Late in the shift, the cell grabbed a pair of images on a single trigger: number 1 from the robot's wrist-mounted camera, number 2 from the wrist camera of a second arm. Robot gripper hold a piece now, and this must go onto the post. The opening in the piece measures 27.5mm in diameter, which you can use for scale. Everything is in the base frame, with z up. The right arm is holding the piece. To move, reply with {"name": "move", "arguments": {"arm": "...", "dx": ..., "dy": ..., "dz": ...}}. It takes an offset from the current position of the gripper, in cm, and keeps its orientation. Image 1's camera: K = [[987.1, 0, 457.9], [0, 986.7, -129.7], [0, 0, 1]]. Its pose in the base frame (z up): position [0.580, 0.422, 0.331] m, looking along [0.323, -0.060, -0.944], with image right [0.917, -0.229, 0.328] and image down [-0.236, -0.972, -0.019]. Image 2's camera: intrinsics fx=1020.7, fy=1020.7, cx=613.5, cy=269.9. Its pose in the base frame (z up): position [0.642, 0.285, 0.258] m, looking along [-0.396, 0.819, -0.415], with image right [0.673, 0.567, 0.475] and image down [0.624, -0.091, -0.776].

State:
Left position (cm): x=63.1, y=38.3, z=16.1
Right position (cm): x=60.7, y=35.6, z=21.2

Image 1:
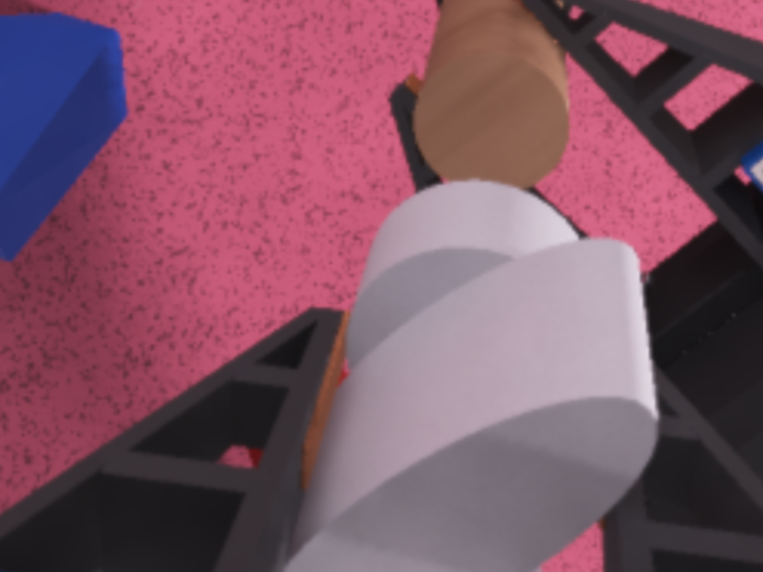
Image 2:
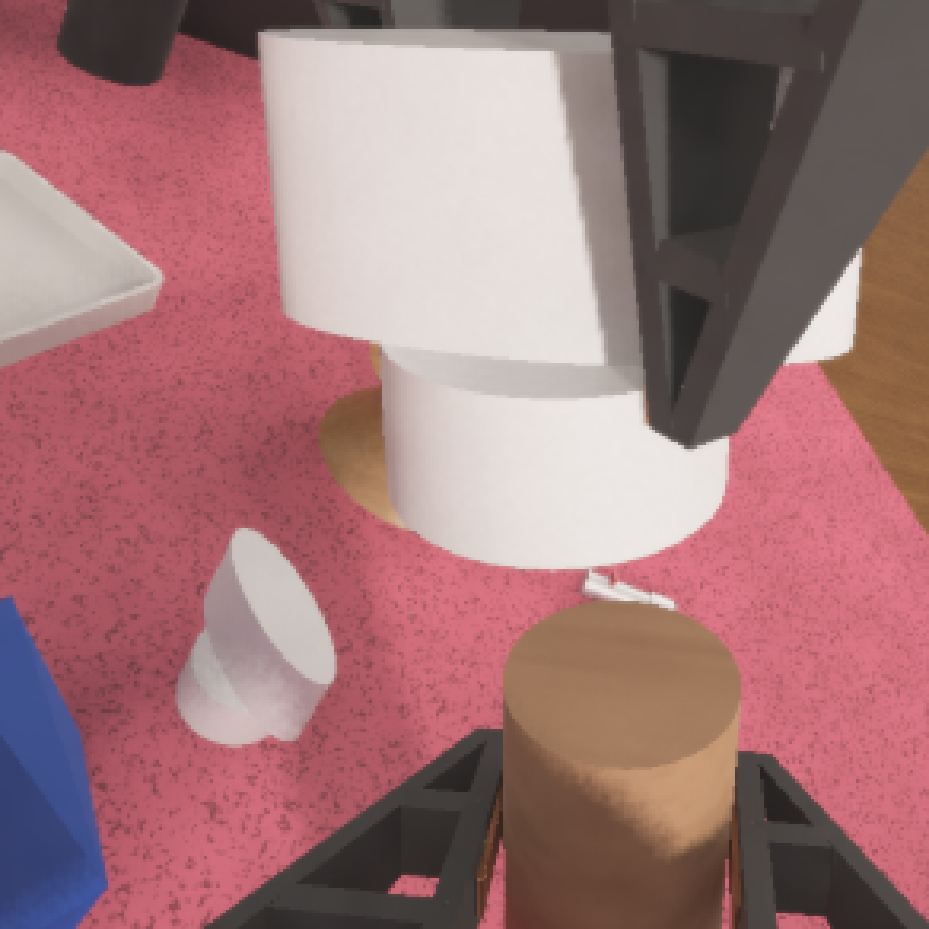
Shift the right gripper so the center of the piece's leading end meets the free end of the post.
{"name": "move", "arguments": {"arm": "right", "dx": 1.4, "dy": 1.3, "dz": -2.2}}
